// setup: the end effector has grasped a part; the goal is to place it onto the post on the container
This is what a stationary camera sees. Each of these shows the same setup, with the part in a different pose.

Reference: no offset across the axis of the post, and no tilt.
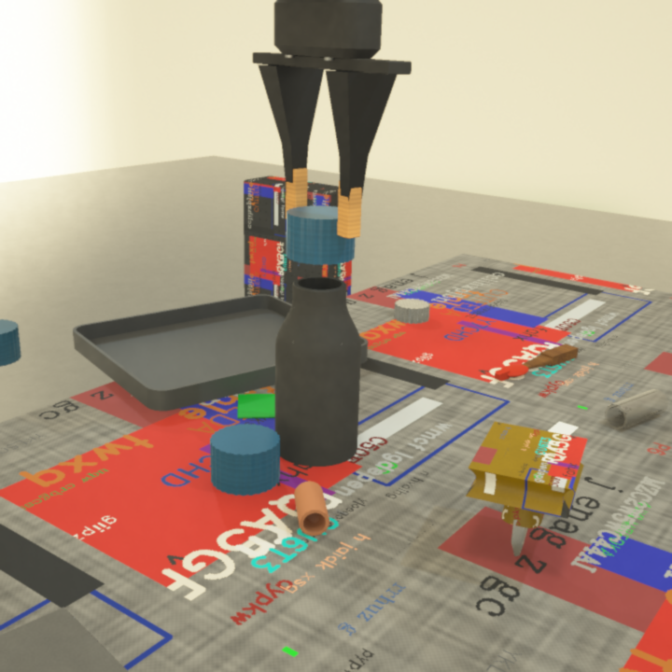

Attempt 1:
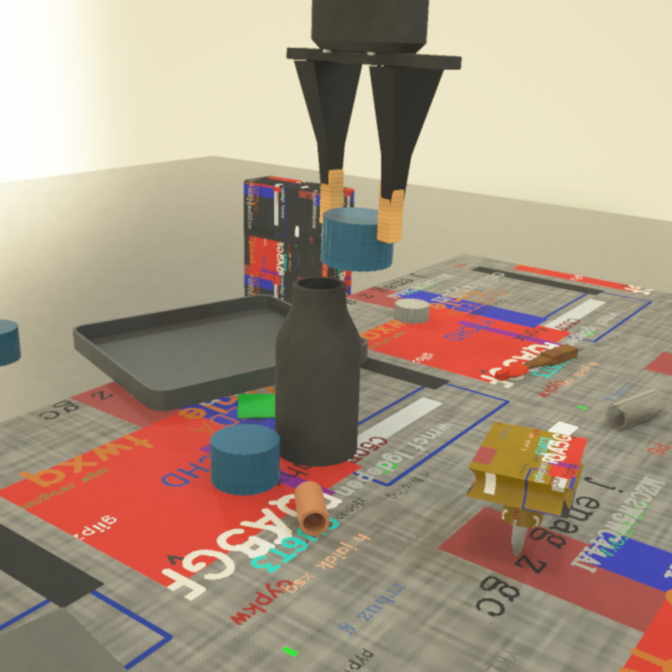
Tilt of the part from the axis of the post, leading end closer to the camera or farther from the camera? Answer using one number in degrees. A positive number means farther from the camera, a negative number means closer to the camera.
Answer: +2
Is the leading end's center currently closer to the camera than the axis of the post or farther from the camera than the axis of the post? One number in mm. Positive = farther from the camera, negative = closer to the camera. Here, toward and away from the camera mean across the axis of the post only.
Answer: -22.9
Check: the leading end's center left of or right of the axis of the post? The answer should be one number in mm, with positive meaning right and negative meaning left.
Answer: +19.7
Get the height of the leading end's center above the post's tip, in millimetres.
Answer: 19.4

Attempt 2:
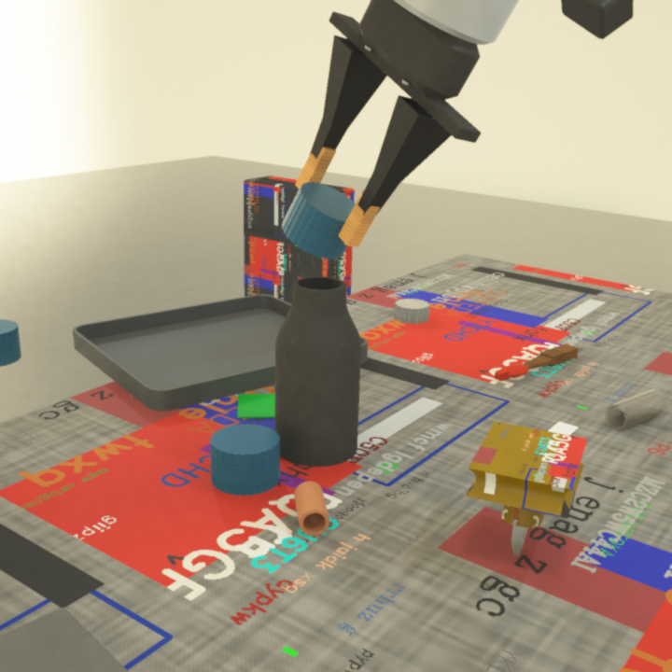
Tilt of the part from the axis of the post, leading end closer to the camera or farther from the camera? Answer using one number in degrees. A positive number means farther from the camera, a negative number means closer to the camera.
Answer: +15
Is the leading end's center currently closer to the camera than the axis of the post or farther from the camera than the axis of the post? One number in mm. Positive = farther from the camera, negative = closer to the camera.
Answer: +5.8
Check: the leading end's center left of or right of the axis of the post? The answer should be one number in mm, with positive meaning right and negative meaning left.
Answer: -4.3
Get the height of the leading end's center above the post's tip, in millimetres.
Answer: 24.4

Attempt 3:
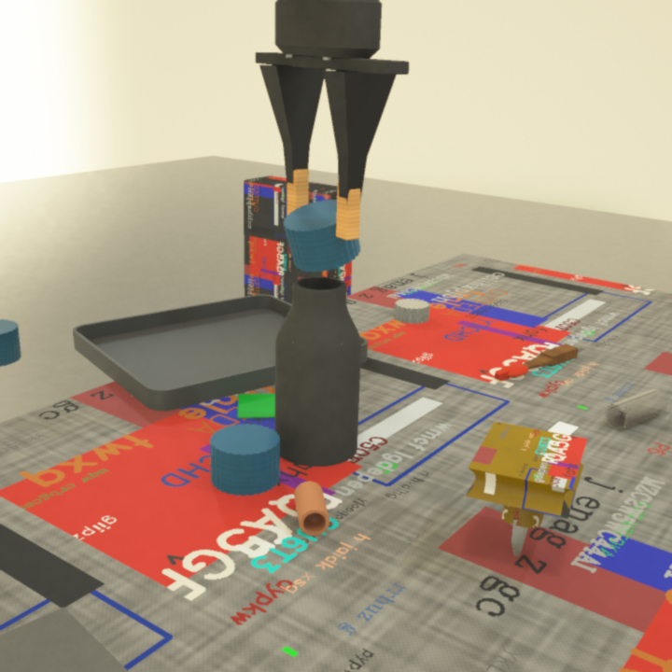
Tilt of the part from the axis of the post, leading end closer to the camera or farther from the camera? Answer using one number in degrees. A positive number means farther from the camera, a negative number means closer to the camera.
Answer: +12
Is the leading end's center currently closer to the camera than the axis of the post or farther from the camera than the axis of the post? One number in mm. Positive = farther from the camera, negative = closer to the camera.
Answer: -1.0
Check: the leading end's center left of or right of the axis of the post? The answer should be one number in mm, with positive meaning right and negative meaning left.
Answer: +3.9
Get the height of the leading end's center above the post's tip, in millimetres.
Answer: 16.8

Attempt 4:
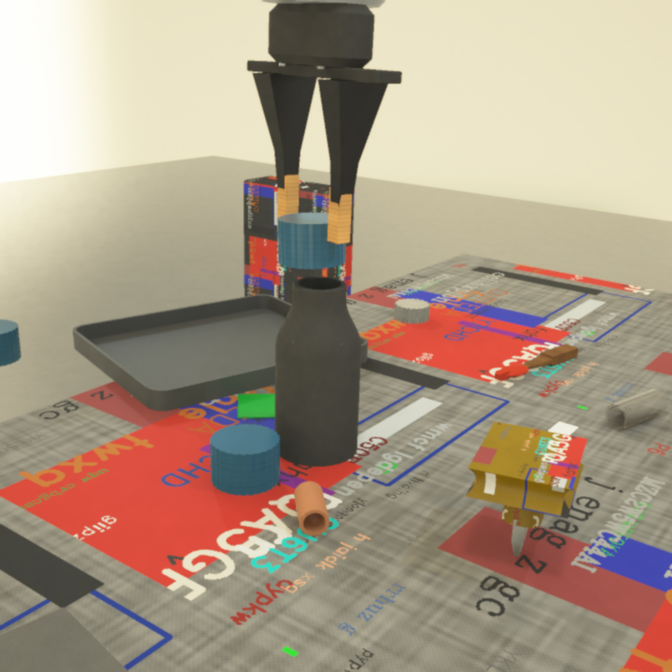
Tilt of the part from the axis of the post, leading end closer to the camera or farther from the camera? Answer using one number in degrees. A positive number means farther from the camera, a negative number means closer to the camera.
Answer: -2
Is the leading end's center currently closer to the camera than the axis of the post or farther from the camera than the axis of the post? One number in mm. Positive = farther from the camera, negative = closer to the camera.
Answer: +5.8
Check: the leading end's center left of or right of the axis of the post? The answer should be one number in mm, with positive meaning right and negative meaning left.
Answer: -4.7
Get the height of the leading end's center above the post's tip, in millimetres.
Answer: 11.1

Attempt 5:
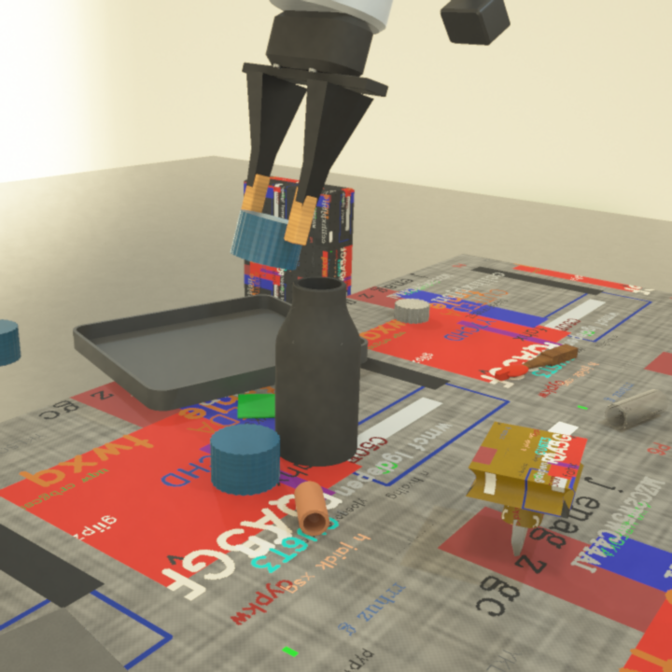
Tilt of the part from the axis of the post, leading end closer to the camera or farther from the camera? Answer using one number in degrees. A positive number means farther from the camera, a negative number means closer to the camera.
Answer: -8
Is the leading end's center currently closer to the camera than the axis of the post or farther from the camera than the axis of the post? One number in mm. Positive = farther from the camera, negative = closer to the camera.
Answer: +7.6
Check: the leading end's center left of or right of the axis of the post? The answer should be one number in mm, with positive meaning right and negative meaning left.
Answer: -32.2
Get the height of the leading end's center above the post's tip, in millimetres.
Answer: 10.7

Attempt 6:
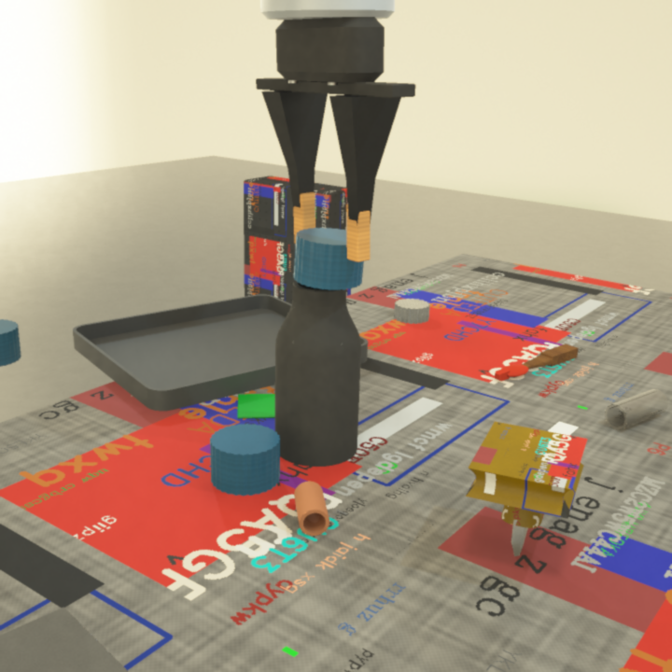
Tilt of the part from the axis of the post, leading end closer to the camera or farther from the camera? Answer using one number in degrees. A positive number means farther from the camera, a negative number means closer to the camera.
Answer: +1
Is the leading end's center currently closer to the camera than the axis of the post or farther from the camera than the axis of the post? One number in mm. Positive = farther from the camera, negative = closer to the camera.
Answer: -6.3
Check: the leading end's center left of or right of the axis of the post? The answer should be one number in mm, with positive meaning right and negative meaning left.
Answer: +4.5
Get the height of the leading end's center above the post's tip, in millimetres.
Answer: 4.2

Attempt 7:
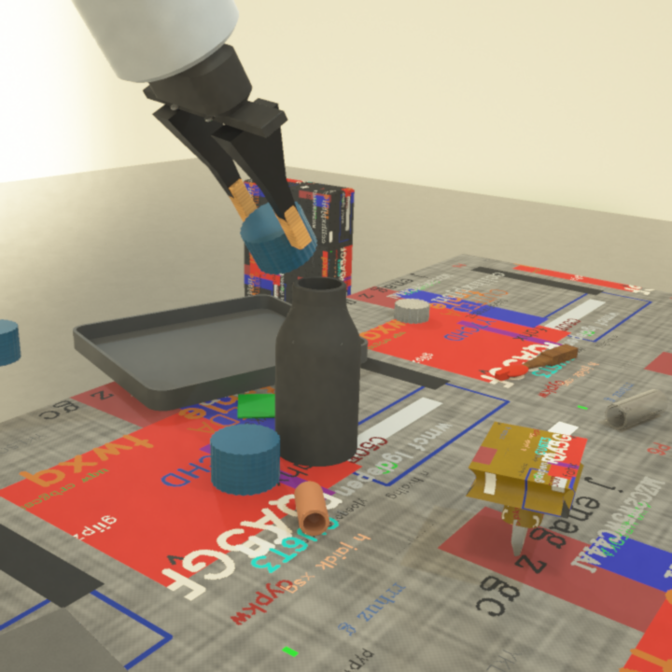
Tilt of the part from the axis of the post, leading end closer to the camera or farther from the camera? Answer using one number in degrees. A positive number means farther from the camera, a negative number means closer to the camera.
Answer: +24
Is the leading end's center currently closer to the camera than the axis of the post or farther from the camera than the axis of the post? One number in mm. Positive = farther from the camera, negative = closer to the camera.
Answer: +28.3
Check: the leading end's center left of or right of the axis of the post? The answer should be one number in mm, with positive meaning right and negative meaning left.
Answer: -19.1
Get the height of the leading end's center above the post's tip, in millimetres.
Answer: 10.5
